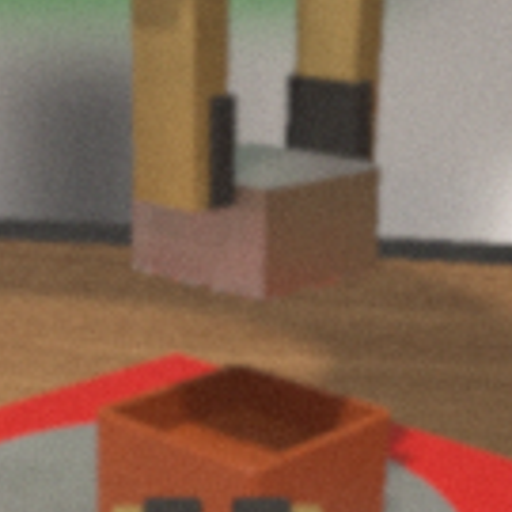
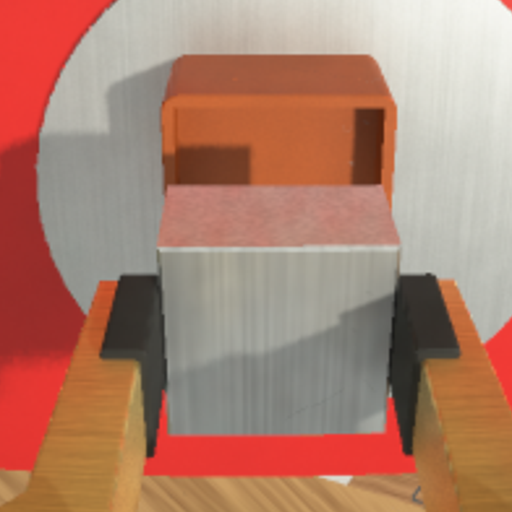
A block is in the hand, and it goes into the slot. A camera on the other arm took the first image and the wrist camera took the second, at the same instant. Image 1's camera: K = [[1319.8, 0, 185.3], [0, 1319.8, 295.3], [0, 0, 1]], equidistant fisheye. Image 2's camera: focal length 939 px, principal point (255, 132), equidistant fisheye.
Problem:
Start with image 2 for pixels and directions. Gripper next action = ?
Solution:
It's lined up and straight, so slide it straight in.
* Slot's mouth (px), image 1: (244, 410)
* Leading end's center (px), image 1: (255, 269)
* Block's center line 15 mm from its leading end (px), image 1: (257, 204)
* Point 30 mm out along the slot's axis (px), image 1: (247, 287)
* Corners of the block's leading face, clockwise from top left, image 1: (137, 268), (249, 240), (372, 269), (262, 302)
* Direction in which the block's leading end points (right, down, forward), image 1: [-0.01, 0.96, 0.28]
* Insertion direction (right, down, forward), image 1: [-0.01, 0.96, 0.28]
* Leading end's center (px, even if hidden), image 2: (274, 277)
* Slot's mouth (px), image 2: (278, 203)
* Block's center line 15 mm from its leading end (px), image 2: (276, 319)
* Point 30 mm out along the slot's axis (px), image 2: (282, 270)
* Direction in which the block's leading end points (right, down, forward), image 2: [-0.01, -0.36, 0.93]
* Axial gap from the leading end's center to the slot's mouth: 34.1 mm
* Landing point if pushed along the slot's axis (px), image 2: (270, 200)
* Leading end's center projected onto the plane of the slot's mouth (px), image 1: (251, 409)
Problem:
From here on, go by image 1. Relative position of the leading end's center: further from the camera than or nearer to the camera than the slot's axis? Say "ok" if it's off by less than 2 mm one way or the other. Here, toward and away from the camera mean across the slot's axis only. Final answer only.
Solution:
ok
